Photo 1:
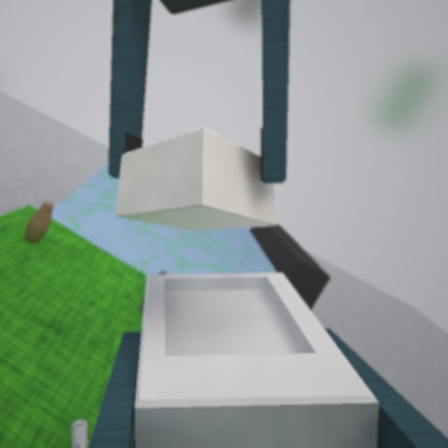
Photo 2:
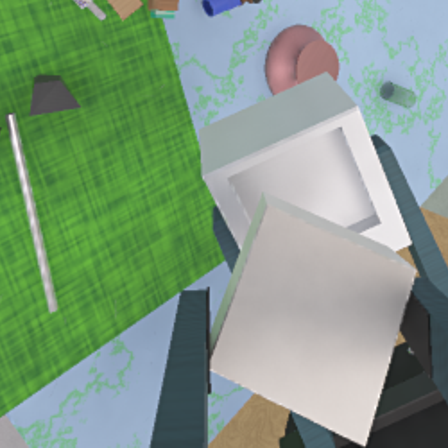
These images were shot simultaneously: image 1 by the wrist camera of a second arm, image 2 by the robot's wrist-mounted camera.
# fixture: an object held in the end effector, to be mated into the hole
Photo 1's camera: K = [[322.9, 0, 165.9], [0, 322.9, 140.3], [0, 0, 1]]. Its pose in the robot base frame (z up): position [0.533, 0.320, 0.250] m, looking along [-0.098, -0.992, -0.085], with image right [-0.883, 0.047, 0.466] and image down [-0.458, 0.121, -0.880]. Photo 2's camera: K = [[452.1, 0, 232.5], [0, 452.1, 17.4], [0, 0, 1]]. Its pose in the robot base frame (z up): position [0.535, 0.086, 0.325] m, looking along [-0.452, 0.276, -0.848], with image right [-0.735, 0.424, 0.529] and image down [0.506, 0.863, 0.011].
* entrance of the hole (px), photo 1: (226,308)
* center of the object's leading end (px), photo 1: (195,221)
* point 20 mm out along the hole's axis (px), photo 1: (226,258)
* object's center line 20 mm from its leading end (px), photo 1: (196,169)
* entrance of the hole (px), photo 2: (306,201)
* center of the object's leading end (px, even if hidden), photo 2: (301,285)
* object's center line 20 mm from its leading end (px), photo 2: (310,311)
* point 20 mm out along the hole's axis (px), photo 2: (321,237)
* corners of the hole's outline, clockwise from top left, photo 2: (226,178), (341,126), (381,223), (273,272)
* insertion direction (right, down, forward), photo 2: [-0.10, -0.22, 0.97]
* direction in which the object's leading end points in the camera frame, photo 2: [0.02, 0.23, 0.97]
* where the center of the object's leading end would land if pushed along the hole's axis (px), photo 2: (278,214)
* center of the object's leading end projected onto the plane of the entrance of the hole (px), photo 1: (195,309)
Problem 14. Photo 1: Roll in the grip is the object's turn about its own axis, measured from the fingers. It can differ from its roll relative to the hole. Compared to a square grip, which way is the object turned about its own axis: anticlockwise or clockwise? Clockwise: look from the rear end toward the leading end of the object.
clockwise
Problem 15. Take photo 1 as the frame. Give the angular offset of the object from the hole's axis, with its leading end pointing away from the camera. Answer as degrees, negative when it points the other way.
-27
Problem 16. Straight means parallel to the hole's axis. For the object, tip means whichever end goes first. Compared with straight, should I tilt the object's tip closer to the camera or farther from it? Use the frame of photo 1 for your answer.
Farther from the camera.
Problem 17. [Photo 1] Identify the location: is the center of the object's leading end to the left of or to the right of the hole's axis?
left
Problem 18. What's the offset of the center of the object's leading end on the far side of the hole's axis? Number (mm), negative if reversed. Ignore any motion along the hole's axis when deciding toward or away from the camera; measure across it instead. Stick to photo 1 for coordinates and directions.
-1.9
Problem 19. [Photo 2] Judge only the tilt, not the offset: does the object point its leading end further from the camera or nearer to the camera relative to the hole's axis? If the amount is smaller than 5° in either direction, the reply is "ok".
further
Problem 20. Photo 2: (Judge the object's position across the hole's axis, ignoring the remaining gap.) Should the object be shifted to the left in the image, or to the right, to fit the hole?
It should be shifted to the right.
